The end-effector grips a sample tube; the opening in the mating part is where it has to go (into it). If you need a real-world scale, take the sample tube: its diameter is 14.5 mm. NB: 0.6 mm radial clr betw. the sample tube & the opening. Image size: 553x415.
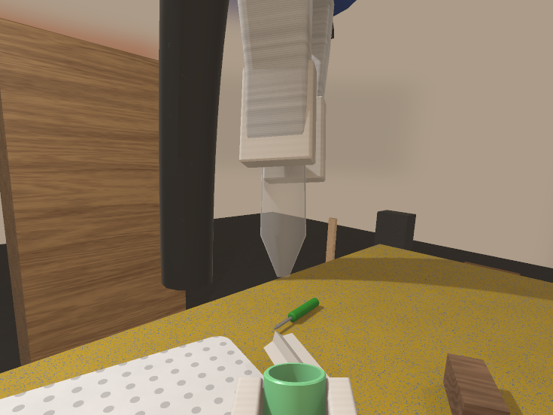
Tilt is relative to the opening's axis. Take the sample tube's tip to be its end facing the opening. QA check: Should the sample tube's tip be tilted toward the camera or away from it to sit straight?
The tip should be tilted 2° away from the camera.

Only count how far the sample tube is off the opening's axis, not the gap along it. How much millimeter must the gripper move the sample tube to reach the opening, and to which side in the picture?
4.2 mm to the right
